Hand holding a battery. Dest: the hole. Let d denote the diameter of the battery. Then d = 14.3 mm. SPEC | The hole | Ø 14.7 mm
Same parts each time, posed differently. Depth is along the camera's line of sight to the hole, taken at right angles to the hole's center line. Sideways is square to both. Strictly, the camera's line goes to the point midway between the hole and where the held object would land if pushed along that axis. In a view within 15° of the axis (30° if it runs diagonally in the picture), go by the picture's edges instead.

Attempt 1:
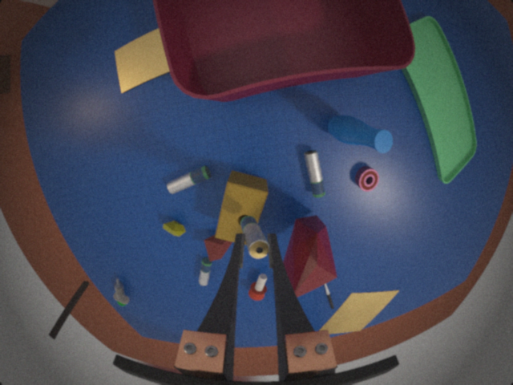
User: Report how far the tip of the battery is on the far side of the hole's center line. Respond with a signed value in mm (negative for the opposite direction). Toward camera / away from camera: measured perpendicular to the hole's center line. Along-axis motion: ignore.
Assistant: -8.4

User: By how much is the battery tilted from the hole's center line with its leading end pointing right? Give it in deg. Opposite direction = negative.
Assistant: -10

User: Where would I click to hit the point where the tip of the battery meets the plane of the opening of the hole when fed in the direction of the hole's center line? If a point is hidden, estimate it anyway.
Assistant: [248, 214]

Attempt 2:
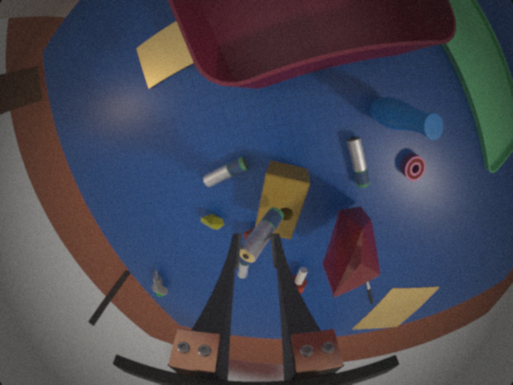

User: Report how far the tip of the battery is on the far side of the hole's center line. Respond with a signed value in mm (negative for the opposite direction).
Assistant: -7.9

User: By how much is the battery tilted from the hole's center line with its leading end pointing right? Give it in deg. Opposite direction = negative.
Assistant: +19

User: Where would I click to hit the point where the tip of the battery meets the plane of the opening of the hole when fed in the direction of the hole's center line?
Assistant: [277, 205]

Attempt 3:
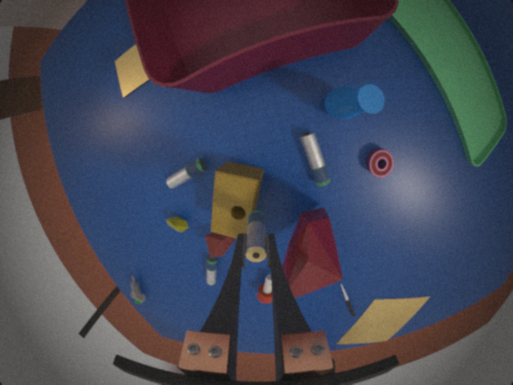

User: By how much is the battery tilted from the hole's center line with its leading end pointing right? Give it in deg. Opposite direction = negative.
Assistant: -9

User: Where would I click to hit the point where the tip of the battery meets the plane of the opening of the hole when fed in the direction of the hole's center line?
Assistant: [256, 214]

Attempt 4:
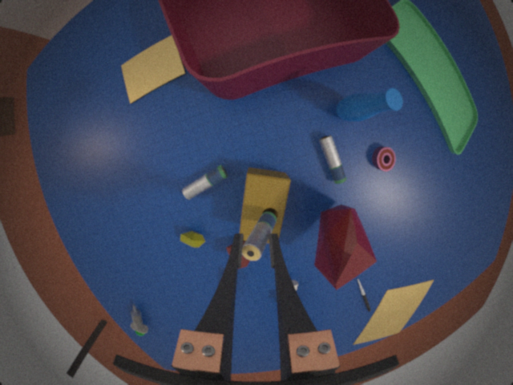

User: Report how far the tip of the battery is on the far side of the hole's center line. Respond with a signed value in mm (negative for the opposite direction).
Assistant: +0.6

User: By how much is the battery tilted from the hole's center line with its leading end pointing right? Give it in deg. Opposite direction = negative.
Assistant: +17

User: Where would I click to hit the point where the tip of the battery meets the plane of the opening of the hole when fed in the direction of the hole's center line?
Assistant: [268, 216]

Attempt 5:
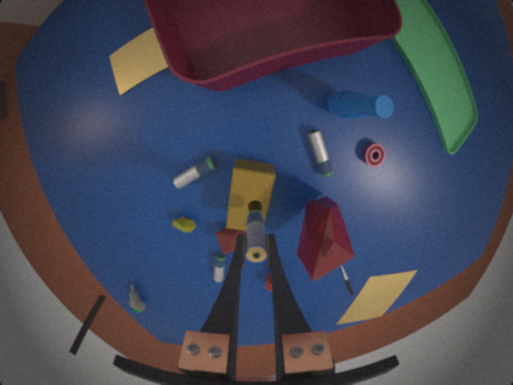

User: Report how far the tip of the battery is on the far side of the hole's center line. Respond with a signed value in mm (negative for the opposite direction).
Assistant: +0.1

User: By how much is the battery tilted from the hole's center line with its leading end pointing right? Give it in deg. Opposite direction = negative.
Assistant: -1

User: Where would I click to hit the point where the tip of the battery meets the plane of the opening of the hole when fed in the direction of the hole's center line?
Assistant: [255, 207]
